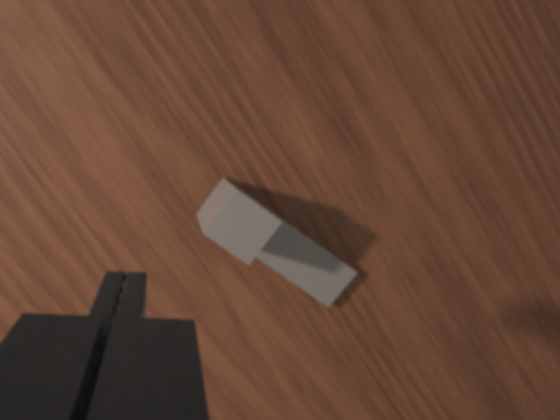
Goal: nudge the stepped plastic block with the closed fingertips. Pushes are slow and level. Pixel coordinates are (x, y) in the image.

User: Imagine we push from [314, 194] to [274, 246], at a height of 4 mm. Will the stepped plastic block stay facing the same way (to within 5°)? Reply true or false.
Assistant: false
